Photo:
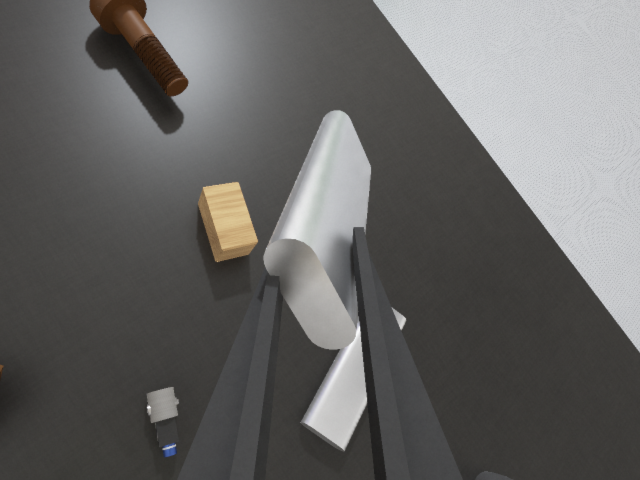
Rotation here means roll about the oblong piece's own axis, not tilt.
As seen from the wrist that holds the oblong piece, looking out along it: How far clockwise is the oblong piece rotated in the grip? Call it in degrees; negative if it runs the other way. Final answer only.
-25
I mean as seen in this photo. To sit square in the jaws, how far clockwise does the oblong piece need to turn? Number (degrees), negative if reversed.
25
